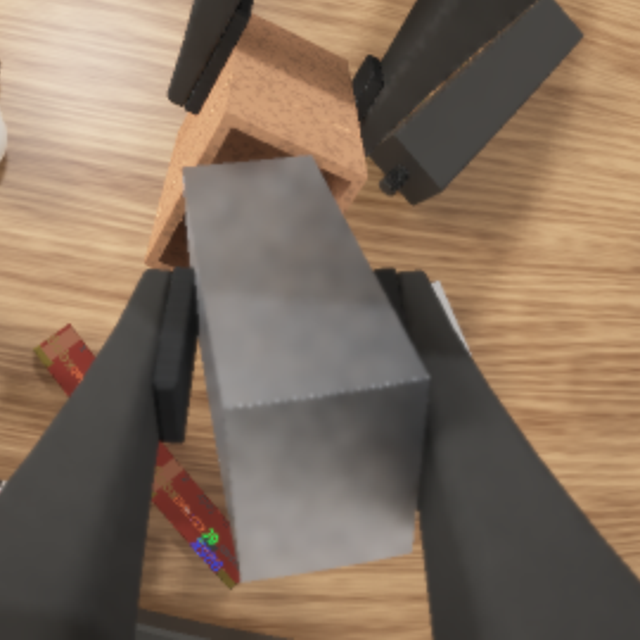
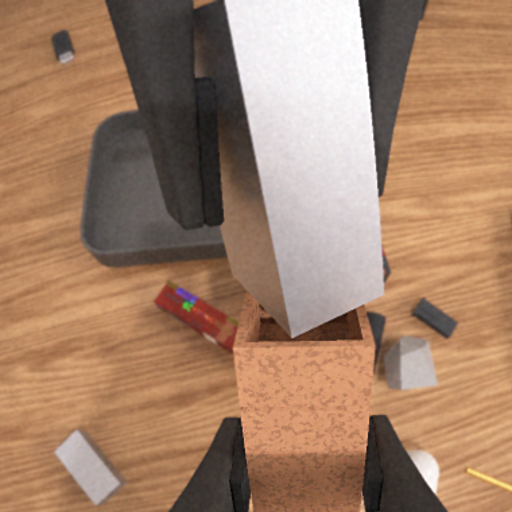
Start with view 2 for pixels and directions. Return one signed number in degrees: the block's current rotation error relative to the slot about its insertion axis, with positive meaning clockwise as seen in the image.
-29
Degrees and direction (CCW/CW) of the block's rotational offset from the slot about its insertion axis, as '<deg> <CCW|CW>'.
29 CCW
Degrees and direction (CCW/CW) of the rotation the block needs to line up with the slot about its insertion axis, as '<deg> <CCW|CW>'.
29 CW
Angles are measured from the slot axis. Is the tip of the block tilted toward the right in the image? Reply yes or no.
yes
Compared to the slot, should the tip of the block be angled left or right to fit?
Left.
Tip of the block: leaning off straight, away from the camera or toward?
Away
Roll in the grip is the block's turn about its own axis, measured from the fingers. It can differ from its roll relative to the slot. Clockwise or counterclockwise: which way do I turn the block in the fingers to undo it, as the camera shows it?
clockwise
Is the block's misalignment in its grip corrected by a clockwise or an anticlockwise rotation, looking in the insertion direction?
Clockwise
